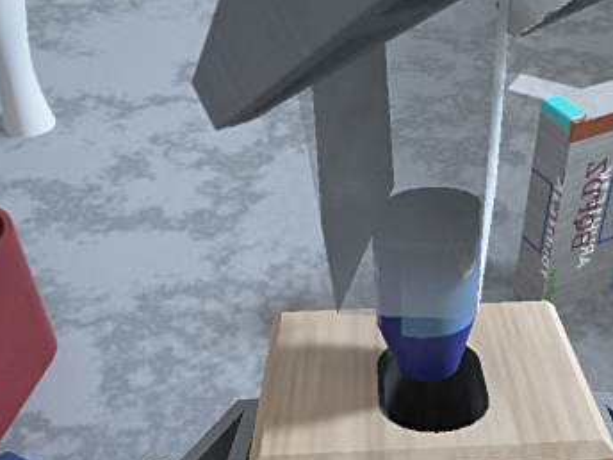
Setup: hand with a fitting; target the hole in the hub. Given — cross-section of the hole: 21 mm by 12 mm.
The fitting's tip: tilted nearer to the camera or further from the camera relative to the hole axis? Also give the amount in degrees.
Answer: Nearer, 1 degree
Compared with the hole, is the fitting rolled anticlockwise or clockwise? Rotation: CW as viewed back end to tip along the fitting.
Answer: Clockwise
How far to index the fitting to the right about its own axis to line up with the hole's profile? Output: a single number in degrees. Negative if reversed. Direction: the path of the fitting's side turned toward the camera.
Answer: 11
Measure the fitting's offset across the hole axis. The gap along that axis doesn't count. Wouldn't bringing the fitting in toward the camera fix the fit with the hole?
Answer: Yes
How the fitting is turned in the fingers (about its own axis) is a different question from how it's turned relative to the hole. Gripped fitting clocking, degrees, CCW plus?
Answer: +32°
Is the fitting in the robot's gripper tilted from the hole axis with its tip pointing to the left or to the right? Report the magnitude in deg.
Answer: 0 degrees
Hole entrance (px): (431, 381)
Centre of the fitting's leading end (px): (430, 354)
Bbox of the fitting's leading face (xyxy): [398, 329, 461, 381]
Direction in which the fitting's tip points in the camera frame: [0.03, 0.84, 0.54]
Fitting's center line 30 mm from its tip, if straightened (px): (428, 114)
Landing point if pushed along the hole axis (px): (430, 372)
